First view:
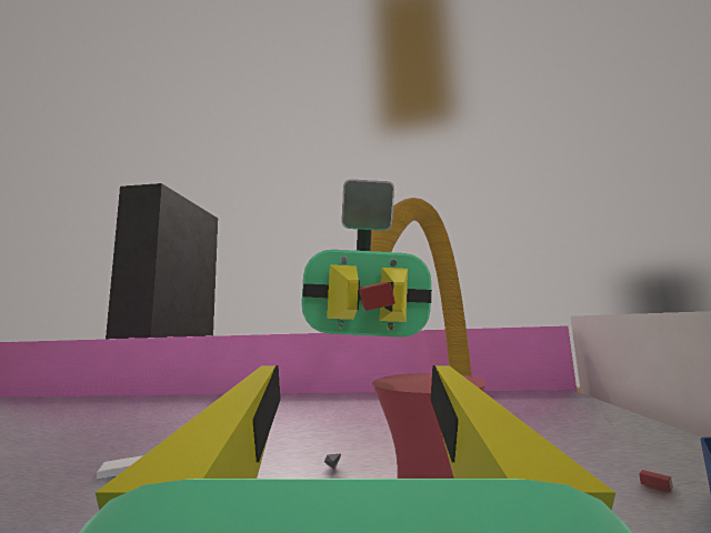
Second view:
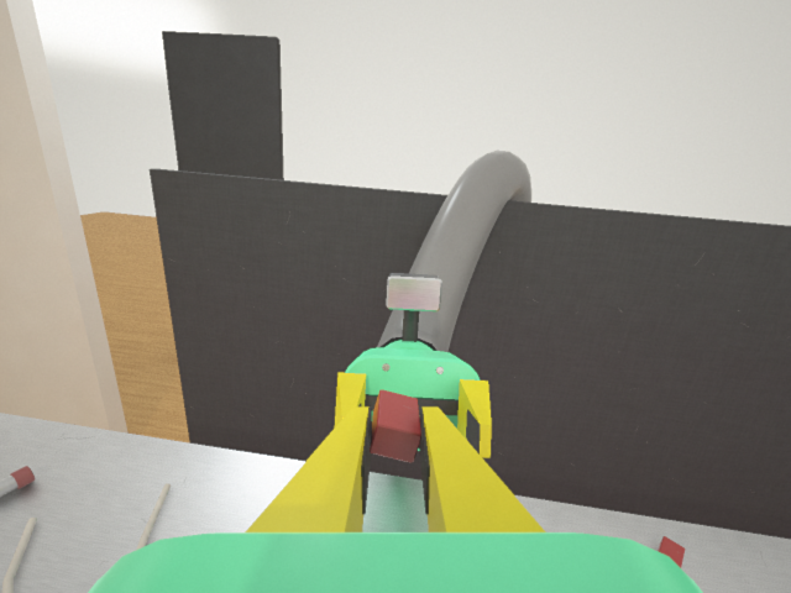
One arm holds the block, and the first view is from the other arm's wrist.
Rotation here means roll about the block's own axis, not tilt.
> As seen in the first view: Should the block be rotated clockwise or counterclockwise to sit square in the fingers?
clockwise
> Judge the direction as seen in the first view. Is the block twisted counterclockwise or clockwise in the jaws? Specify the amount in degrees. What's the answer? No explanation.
16° counterclockwise
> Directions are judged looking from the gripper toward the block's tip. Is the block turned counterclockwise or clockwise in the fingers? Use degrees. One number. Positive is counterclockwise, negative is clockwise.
-16
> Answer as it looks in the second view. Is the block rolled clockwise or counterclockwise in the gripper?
clockwise
